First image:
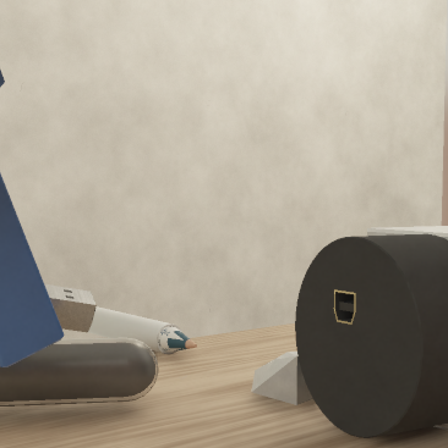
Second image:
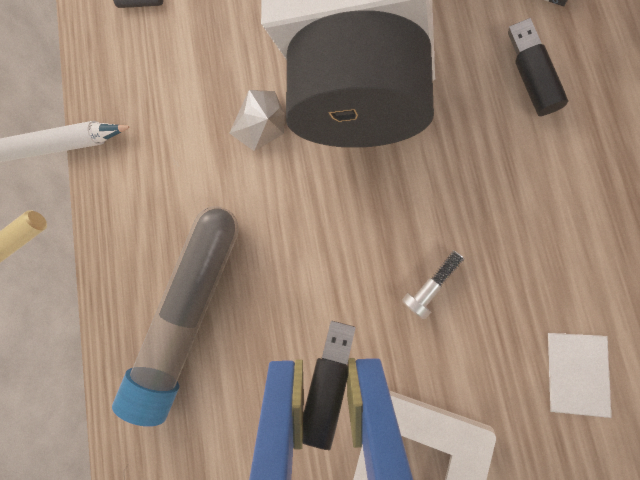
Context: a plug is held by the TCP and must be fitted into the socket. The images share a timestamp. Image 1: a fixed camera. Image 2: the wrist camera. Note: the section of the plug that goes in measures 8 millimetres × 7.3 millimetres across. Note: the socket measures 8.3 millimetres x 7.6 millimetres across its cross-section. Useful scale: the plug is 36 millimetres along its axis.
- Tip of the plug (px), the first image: [90, 313]
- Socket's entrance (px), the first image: [344, 307]
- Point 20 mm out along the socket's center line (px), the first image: [282, 312]
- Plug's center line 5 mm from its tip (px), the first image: [68, 309]
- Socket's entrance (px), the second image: [344, 115]
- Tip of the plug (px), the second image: [342, 324]
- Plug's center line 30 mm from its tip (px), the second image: [319, 421]
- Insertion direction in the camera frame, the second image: [0.00, -0.99, 0.14]
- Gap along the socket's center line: 0.0723 m
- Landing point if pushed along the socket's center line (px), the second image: [341, 111]
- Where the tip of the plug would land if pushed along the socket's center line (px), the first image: [344, 293]
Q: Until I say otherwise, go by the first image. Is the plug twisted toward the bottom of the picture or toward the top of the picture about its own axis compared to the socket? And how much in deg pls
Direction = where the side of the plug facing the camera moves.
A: Down, 17 deg
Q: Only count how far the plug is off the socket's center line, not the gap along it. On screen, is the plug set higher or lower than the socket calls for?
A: higher
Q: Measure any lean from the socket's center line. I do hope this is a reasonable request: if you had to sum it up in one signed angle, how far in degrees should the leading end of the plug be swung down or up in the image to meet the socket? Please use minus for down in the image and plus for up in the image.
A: +13°
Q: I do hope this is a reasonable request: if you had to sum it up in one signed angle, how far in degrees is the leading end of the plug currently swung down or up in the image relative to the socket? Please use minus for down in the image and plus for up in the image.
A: -13°
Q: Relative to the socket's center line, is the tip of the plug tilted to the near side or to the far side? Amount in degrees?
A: Near side, 10 deg
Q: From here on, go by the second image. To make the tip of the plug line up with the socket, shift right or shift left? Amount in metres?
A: Right, 0.0011 m
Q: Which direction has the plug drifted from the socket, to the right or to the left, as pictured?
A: It has drifted to the left.
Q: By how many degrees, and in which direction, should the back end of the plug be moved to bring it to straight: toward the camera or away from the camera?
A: 9°, away from the camera
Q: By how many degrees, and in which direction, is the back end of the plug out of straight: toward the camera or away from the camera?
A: 9°, toward the camera
